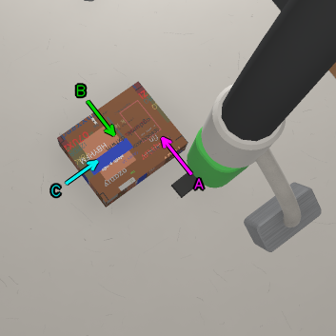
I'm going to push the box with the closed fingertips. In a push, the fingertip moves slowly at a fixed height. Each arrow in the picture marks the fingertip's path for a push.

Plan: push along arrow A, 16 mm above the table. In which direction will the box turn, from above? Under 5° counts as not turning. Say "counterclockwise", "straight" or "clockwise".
counterclockwise
